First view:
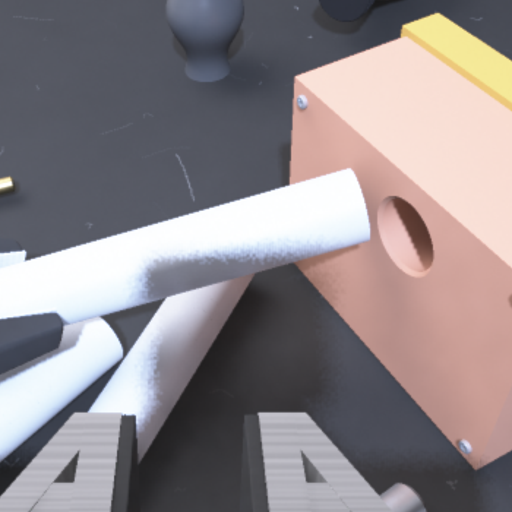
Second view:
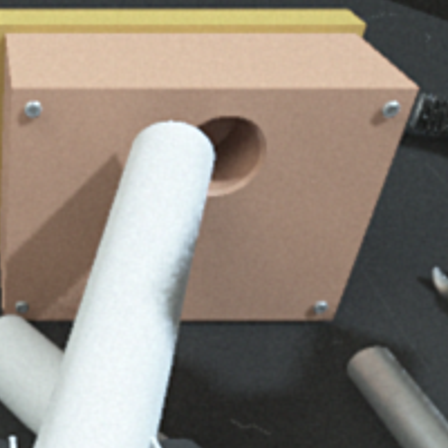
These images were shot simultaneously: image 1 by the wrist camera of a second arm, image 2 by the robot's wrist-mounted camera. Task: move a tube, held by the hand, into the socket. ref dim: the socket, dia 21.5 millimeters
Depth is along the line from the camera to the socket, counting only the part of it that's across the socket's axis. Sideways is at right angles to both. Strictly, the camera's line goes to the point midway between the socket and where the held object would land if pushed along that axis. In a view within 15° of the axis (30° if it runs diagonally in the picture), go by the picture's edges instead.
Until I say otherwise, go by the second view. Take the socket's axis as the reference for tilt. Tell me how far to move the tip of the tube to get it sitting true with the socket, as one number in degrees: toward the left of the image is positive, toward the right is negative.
22°
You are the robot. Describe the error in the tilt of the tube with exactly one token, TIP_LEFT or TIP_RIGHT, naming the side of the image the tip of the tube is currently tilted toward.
TIP_RIGHT
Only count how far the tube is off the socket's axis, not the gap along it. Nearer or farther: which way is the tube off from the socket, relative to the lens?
Nearer
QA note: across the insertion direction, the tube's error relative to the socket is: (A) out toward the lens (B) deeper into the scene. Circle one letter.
A
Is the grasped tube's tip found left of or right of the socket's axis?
left
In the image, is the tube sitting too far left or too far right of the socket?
Left
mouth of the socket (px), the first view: (404, 236)
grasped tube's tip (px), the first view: (358, 205)
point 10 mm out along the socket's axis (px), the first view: (374, 250)
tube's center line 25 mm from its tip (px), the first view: (271, 229)
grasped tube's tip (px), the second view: (171, 156)
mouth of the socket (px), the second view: (220, 157)
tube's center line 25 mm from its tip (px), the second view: (155, 218)
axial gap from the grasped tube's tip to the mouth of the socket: 5 mm
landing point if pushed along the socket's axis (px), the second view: (167, 147)
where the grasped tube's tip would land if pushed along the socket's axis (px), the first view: (373, 198)
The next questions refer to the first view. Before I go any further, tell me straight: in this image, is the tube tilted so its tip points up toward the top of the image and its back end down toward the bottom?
No
